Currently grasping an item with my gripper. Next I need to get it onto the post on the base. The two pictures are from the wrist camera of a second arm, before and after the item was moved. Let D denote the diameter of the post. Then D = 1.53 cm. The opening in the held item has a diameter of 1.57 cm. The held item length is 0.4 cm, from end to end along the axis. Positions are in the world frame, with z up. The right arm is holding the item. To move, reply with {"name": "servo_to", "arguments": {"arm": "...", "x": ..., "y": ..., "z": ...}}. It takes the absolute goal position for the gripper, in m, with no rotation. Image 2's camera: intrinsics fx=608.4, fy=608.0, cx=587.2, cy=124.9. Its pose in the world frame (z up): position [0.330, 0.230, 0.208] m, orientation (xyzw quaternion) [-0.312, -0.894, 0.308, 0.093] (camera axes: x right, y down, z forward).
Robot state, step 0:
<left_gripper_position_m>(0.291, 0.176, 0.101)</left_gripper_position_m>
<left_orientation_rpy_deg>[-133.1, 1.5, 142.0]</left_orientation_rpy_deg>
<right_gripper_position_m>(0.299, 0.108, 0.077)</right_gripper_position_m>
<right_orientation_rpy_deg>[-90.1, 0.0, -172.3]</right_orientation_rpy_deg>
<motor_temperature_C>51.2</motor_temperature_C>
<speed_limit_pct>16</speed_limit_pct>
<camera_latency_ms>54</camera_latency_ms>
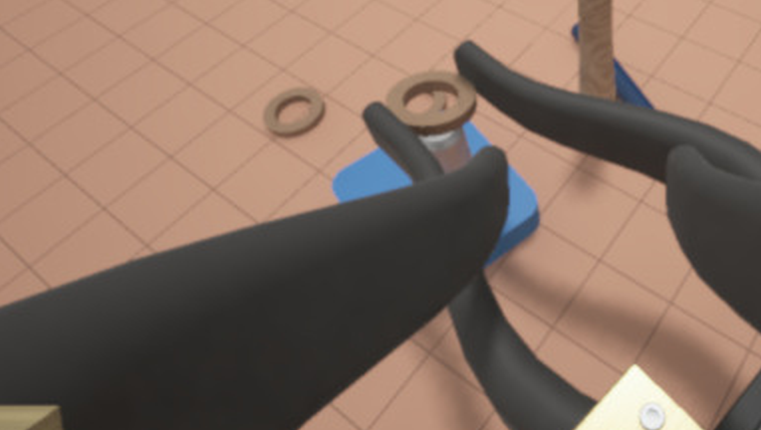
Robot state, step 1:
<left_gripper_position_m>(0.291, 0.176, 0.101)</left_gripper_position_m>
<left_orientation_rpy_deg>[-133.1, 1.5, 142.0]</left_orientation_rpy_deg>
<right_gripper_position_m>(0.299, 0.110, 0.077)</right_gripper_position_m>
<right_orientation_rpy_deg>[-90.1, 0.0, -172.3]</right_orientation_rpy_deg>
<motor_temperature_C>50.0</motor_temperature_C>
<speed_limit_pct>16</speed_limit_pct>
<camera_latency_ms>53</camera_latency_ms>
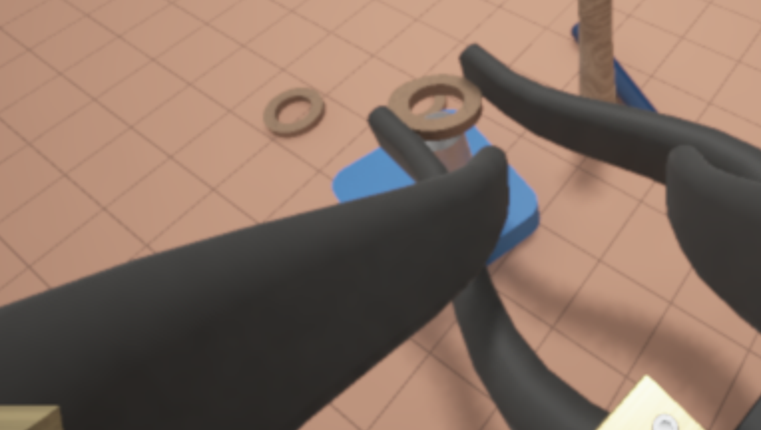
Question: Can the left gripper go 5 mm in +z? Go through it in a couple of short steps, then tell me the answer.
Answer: Now at (0.291, 0.176, 0.101)
Move by (0.000, 0.000, 0.005)
x: 0.291 + 0.000 = 0.291
y: 0.176 + 0.000 = 0.176
z: 0.101 + 0.005 = 0.106
Answer: {"name": "servo_to", "arguments": {"arm": "left", "x": 0.291, "y": 0.176, "z": 0.106}}
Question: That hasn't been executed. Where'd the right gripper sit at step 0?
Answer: (0.299, 0.108, 0.077)
